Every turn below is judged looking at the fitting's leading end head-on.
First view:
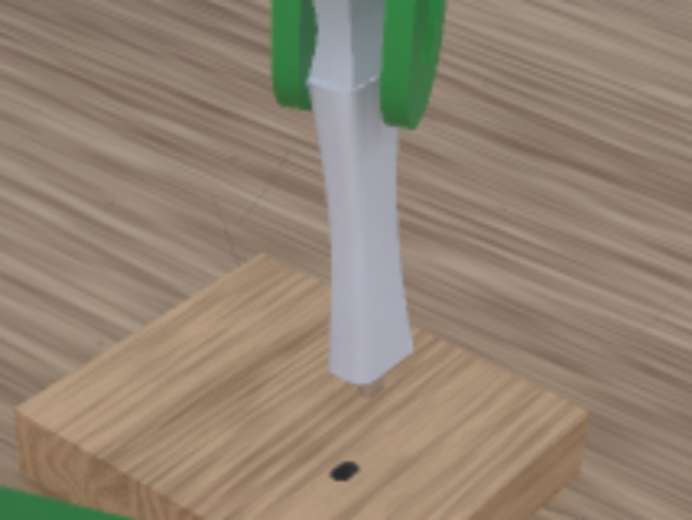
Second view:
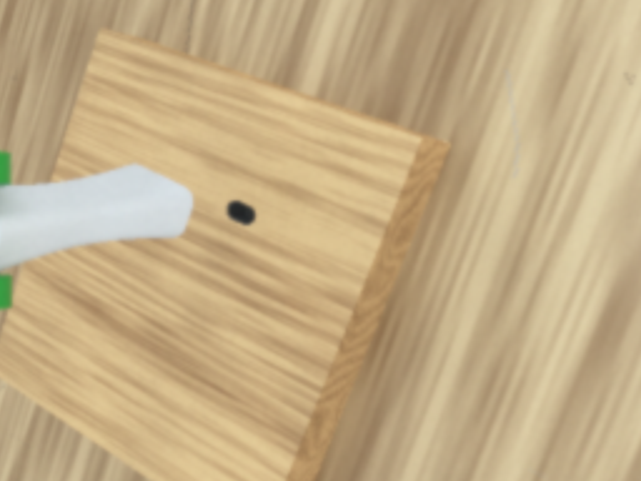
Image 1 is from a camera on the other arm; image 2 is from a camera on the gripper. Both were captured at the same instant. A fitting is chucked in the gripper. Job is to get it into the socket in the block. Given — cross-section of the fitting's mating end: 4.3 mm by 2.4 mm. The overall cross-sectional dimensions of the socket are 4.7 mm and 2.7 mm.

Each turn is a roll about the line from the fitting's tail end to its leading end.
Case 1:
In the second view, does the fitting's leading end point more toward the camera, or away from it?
Away
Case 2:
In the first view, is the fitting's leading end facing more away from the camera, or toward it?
Away
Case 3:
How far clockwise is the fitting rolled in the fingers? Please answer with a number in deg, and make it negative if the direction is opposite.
-25
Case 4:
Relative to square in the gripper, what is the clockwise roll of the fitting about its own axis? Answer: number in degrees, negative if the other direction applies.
-25
